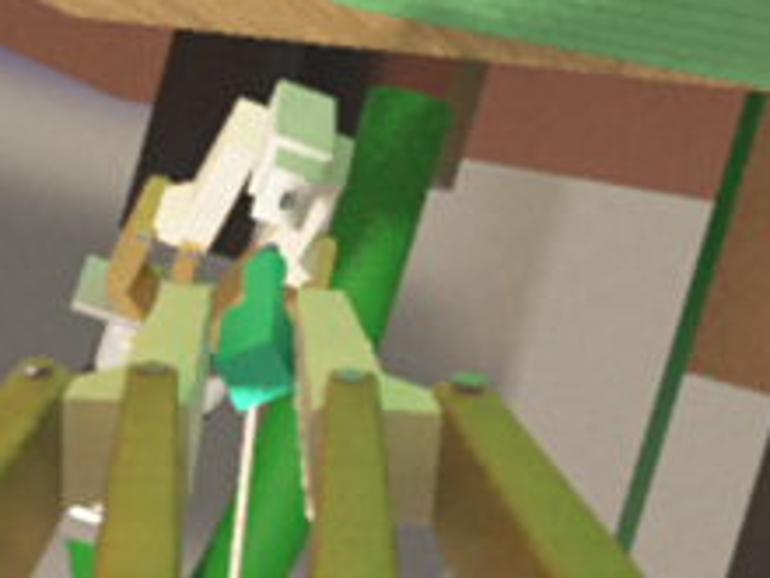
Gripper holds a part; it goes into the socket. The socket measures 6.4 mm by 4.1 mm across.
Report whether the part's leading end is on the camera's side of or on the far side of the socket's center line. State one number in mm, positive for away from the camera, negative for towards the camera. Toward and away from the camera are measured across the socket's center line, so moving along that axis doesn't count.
-1.4
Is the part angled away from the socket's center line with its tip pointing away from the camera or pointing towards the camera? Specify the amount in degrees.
Away, 14°
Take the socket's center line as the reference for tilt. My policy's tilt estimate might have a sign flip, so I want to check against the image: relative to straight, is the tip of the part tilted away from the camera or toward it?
The tip is tilted away from the camera.
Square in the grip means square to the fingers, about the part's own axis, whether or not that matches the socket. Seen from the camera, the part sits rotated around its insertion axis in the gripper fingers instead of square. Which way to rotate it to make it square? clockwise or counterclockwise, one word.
clockwise
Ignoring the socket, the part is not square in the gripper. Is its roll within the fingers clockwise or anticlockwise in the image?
Anticlockwise
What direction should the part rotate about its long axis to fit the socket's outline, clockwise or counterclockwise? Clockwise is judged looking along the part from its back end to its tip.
Counterclockwise
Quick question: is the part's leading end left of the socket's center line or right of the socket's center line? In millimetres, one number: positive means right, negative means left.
-3.4
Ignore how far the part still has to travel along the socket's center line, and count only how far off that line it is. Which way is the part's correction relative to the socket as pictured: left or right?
Right
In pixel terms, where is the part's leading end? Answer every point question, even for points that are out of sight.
(267, 251)
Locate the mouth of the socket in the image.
(287, 201)
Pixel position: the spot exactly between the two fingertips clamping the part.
(253, 328)
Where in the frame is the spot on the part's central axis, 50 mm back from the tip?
(257, 351)
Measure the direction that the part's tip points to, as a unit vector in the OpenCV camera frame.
[0.08, -0.40, 0.91]
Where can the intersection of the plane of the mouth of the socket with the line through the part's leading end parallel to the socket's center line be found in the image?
(274, 195)
